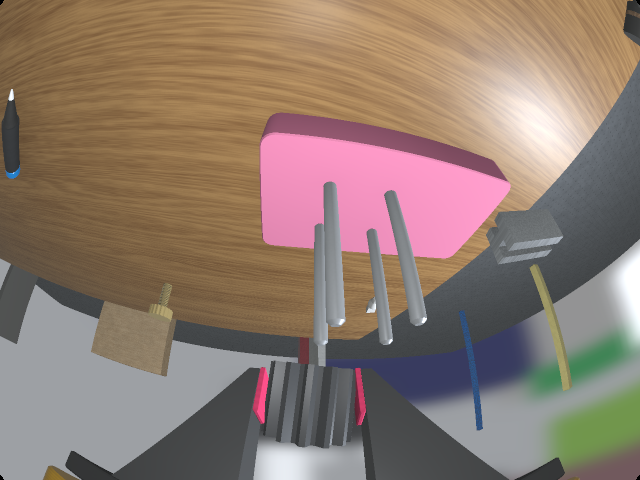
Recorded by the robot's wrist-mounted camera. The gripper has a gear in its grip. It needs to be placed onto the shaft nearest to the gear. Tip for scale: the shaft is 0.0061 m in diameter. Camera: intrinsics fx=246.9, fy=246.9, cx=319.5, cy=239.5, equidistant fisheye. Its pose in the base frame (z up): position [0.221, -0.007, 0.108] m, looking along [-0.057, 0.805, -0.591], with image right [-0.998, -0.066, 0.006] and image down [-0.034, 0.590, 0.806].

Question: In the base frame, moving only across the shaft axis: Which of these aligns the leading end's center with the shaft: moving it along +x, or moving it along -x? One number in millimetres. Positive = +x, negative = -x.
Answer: -6.7
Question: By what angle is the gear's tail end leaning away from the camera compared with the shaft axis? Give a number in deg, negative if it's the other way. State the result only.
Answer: +3
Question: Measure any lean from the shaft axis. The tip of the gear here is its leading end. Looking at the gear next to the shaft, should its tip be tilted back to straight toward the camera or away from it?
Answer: Its tip should be tilted back away from the camera.
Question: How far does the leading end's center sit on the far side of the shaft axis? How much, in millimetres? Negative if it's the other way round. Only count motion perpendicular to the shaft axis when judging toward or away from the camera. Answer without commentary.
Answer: +0.1
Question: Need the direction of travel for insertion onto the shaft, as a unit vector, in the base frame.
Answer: [0.00, 0.00, -1.00]
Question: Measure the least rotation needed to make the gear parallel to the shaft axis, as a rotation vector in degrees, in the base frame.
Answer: [4, -6, 0]
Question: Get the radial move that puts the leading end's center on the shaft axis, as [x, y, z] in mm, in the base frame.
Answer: [-6.7, -0.7, 0.0]
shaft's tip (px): [335, 325]
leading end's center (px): [314, 367]
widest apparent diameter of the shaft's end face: 11 px
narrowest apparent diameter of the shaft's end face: 3 px
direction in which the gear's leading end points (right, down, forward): [0.11, -0.84, 0.54]
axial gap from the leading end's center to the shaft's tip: 13.1 mm
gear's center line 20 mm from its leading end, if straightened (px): [314, 432]
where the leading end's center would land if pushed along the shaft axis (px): [314, 326]
